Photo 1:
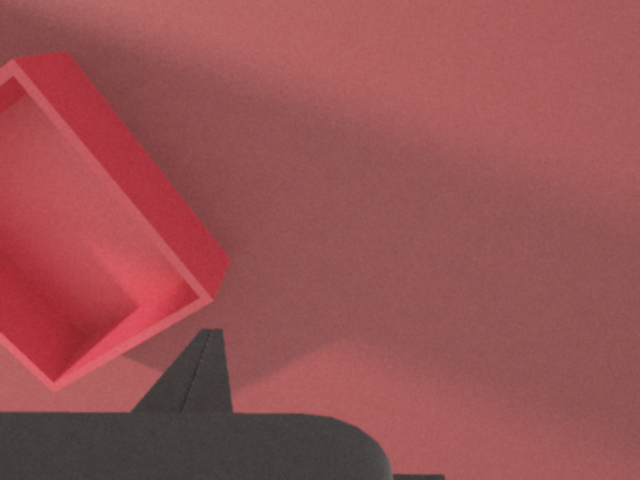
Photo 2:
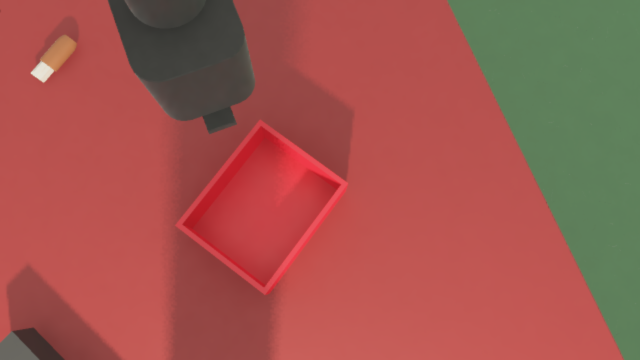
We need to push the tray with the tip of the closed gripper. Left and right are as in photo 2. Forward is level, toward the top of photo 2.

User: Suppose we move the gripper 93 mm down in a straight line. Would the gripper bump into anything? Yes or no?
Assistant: No
